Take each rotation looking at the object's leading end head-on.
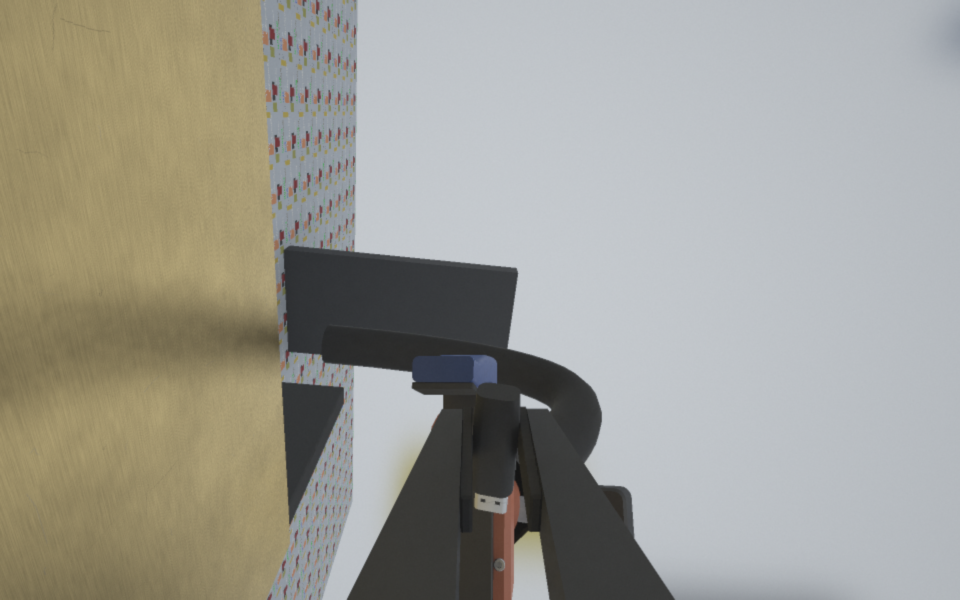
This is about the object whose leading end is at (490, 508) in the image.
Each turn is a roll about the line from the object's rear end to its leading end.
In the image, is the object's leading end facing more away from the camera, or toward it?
Away
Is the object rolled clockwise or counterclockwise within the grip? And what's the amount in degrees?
12° counterclockwise
